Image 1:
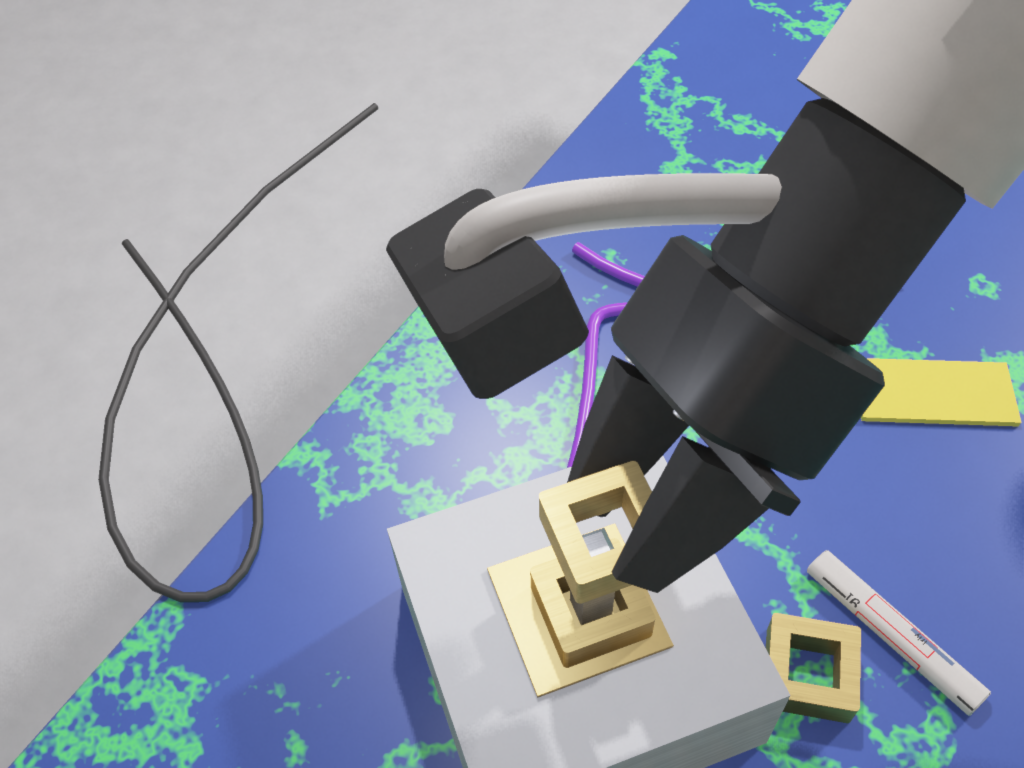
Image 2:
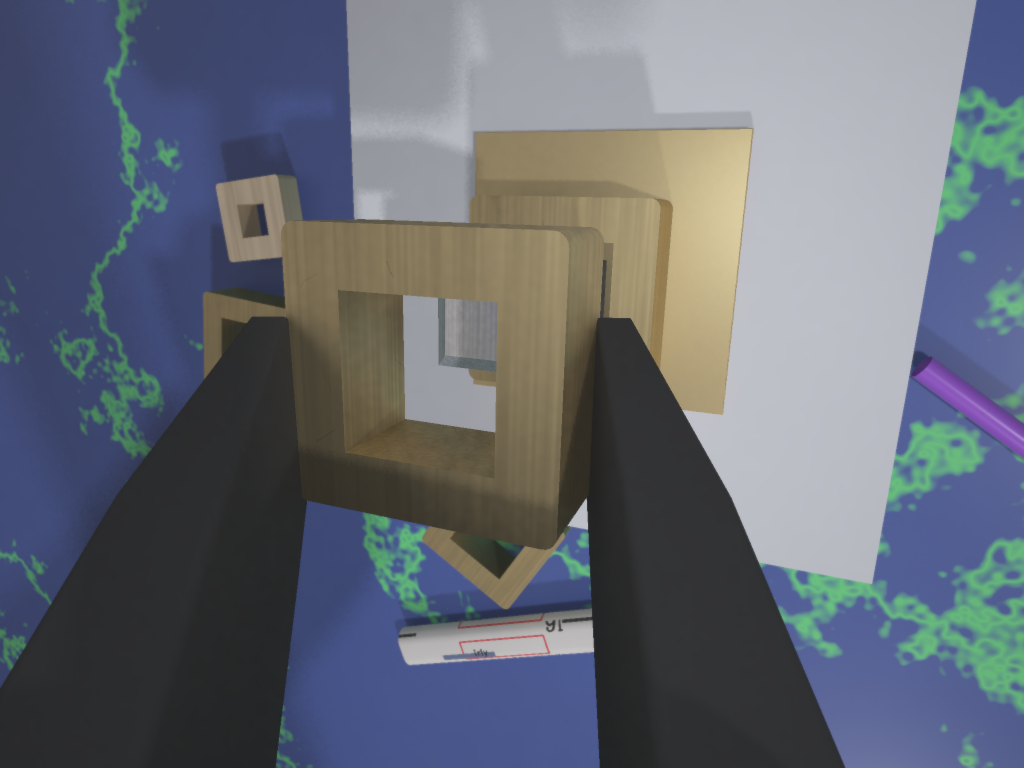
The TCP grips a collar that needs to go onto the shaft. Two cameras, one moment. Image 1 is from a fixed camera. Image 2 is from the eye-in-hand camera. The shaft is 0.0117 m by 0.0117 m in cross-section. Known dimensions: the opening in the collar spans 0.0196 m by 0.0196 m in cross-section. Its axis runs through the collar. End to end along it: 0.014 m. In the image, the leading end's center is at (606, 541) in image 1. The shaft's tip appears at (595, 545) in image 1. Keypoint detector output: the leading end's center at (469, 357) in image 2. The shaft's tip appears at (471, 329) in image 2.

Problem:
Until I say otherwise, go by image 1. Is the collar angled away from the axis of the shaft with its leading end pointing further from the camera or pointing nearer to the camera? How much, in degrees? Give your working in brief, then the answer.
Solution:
If it were straight, the collar would be seen about 28° from end-on
It's seen about 27° from end-on
Its back end leans 28 - 27 = 1° nearer to the camera, so its leading end points further from the camera
Answer: 1° further

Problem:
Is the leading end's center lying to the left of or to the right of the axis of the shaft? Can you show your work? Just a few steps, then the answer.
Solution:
Leading end at (606, 541), shaft at (595, 545)
Gap along the axis ≈ 0.2 mm
Pushed straight on, it lands at (606, 541)
Its miss has a component of 10.7 px to the right
Scale that way ≈ 3.08 px/mm
Offset = 10.7 / 3.08 = 3.5 mm
Answer: Right

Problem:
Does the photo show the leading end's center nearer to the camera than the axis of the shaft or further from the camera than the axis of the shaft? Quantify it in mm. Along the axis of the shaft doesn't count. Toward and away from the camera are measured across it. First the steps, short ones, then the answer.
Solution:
Image 1: leading end at (606, 541), shaft at (595, 545)
Image 2: leading end at (469, 357), shaft at (471, 329)
Let g be the gap along the axis, d the offset away from image 1's camera, and s the offset to the right in image 1
s ≈ 3.5 mm
In image 1 it looks 1.4 mm out along the axis: 0.46 g + 0.89 d - 0.01 s = 1.4
In image 2 it looks 1.6 mm out along the axis: 0.44 g - 0.57 d + 0.7 s = 1.6
Solving: g = 0.1 mm, d = 1.6 mm
Answer: 1.6 mm further

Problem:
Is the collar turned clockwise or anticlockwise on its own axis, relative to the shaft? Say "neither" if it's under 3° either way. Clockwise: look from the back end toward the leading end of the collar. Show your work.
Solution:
Across its leading end, its midline runs from (556, 558) to (654, 524)
Matched to the shaft, that would run from (556, 558) to (654, 524)
So it's rolled about 0°
Answer: neither
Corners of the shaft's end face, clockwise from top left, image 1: (579, 539), (601, 531), (610, 551), (588, 559)
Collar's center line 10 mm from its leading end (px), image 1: (607, 527)
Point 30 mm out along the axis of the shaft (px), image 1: (598, 499)
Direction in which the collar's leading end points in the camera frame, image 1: [0.03, 0.58, 0.81]
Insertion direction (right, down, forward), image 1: [0.03, 0.58, 0.81]
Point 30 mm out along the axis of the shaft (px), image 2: (334, 382)
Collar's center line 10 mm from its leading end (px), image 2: (433, 374)
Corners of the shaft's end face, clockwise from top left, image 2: (444, 297), (499, 301), (498, 361), (444, 355)
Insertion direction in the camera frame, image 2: [0.36, -0.23, 0.90]
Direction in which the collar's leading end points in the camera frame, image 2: [0.36, -0.23, 0.90]
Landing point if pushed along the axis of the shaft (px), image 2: (469, 357)
